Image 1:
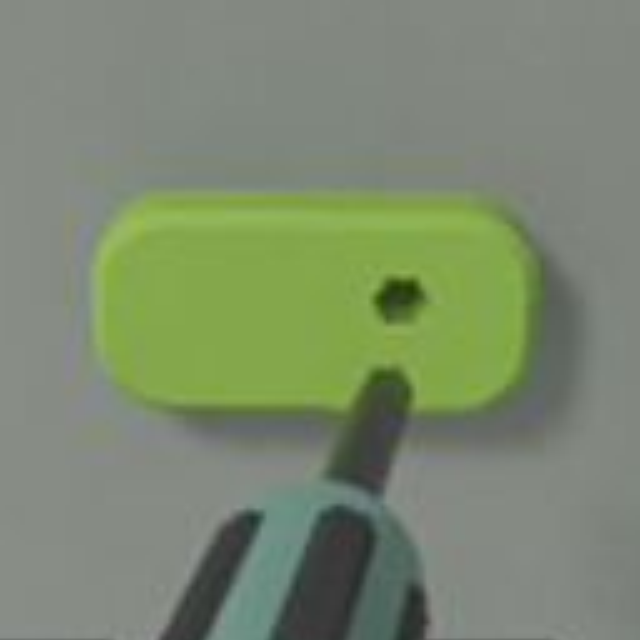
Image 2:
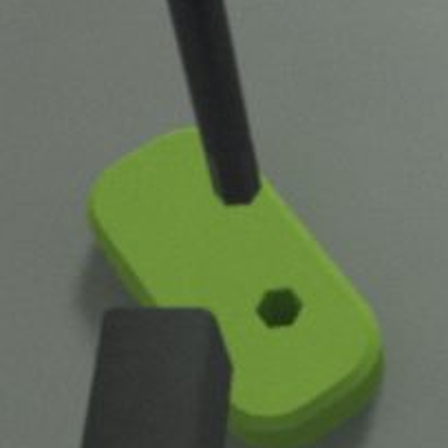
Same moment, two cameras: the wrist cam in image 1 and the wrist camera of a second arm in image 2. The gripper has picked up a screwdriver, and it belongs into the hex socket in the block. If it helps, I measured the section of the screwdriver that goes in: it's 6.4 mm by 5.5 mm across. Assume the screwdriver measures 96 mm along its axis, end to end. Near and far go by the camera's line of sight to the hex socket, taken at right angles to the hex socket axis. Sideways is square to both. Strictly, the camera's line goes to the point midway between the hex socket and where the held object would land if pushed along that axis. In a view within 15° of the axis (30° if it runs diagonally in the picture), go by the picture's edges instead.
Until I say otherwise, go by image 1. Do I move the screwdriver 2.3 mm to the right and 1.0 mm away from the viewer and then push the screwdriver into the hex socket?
No. Swing the screwdriver's rear end 6° to the right and 7° away from the viewer, pivoting on its tip. Then make that move, and push it straight in.
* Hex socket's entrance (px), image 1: (401, 303)
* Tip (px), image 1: (386, 390)
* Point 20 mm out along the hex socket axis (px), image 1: (405, 365)
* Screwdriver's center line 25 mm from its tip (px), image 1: (361, 460)
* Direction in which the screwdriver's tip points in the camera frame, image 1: [0.16, -0.39, 0.91]
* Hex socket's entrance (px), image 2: (278, 308)
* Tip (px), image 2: (238, 191)
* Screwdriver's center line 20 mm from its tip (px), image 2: (213, 82)
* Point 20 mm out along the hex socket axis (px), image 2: (255, 242)
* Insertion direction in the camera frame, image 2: [0.02, 0.46, 0.89]
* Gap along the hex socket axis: 29.3 mm
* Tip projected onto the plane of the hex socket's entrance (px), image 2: (274, 294)
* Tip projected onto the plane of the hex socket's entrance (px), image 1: (383, 297)
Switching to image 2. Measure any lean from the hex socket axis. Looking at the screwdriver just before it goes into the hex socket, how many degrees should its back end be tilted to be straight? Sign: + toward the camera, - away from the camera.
+9°
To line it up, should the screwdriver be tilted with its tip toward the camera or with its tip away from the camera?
Tilt it 9° with its tip away from the camera.
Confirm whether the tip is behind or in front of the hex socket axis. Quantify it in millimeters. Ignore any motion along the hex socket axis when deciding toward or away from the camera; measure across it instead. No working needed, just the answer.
2.5 mm behind
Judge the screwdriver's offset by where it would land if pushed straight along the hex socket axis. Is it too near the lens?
No
